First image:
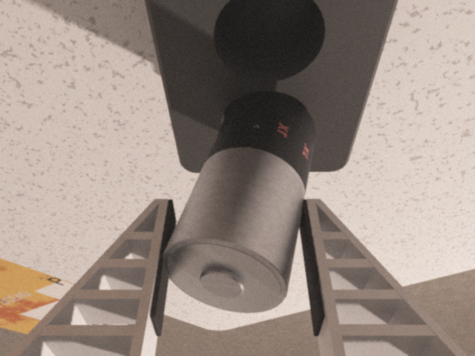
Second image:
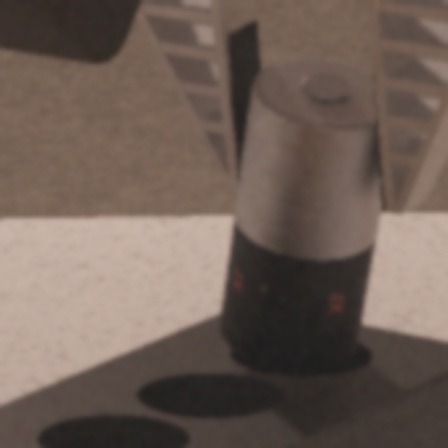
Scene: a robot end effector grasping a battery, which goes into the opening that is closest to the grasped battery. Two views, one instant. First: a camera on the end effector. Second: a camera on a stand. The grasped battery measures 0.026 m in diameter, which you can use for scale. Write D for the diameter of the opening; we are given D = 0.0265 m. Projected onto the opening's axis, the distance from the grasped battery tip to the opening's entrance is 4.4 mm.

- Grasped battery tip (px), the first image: (269, 129)
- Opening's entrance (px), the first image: (265, 125)
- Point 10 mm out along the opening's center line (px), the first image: (266, 151)
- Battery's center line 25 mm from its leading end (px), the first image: (250, 192)
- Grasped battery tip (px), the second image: (288, 334)
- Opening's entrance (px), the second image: (301, 354)
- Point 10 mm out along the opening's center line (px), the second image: (302, 302)
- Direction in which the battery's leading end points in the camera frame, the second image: [-0.09, 0.78, 0.61]
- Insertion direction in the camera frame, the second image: [0.01, 0.92, 0.39]
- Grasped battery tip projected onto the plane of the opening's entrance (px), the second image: (288, 357)
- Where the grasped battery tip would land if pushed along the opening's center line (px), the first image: (269, 118)
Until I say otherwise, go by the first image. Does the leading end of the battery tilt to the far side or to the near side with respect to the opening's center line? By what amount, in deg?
9.7° to the far side
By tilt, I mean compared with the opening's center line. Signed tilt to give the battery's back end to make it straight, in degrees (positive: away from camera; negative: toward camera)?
+9.7°
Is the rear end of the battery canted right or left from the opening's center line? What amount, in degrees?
12.9° left
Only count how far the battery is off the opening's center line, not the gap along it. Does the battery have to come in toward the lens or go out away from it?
out
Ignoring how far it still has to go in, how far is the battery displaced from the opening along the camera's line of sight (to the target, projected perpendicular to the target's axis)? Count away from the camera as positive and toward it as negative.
-3 mm
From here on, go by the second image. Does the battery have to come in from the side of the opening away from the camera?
No
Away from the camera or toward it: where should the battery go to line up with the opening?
Away from it
